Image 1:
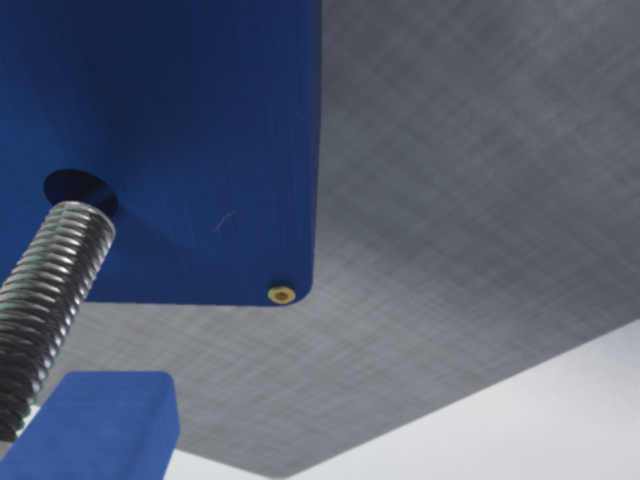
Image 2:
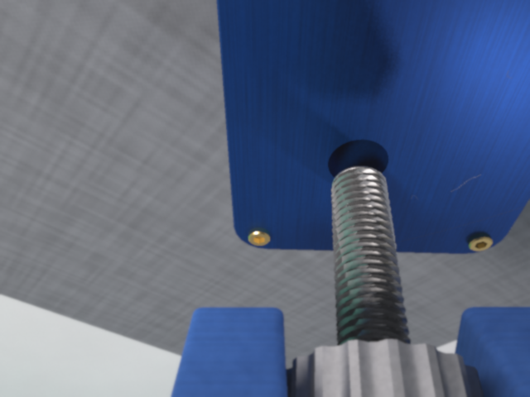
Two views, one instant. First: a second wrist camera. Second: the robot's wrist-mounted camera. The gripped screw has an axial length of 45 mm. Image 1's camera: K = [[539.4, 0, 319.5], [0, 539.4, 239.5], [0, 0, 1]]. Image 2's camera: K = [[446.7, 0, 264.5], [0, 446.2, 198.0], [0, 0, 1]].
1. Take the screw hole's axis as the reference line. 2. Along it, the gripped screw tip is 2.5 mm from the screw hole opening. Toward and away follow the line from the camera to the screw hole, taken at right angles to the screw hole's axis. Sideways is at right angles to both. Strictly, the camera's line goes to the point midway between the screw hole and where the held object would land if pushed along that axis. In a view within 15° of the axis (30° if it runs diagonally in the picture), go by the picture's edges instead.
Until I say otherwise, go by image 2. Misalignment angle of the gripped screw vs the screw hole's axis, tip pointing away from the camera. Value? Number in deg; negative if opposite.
1
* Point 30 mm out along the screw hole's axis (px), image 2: (383, 311)
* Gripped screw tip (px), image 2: (358, 184)
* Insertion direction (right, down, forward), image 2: [0.03, -0.72, 0.69]
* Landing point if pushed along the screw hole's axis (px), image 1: (89, 212)
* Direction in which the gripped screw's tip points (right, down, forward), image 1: [0.08, -0.72, 0.69]
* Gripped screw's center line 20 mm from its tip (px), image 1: (23, 334)
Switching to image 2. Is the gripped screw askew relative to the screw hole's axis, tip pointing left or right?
Right
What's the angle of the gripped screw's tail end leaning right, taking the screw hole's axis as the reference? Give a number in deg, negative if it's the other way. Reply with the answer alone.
-3
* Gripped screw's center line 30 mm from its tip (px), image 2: (372, 337)
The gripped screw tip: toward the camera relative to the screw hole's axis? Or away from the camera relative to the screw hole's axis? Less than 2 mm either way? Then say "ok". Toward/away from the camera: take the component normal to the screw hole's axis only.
Away
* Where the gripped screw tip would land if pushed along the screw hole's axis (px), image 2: (356, 175)
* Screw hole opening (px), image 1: (81, 196)
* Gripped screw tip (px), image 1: (84, 223)
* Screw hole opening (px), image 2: (358, 162)
